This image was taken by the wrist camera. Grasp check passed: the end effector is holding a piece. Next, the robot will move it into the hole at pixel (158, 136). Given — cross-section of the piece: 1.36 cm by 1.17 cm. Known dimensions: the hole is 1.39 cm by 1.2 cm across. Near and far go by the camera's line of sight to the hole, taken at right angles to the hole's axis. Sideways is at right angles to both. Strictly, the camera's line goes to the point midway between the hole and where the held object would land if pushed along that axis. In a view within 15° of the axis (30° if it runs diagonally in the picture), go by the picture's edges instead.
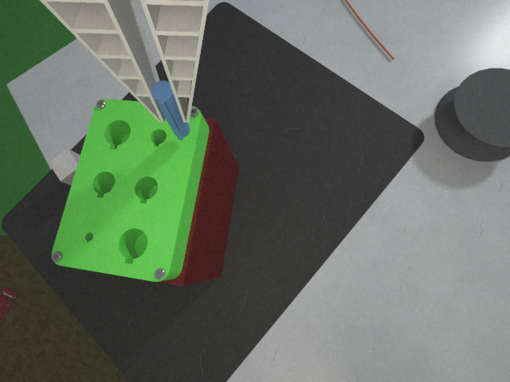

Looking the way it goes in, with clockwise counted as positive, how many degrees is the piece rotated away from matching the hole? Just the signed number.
-9
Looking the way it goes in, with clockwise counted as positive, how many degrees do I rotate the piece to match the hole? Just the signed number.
+9
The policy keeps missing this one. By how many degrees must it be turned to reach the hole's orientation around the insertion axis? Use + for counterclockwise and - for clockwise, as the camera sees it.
-9°
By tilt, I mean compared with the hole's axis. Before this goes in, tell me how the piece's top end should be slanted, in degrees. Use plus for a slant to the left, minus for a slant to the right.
+5°
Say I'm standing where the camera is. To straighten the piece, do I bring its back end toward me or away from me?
Away
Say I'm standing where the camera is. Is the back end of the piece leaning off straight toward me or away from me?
Toward
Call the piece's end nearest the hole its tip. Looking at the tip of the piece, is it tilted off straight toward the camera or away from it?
Away
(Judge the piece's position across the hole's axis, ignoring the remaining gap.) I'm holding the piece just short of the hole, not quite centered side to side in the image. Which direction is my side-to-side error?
Rightward.
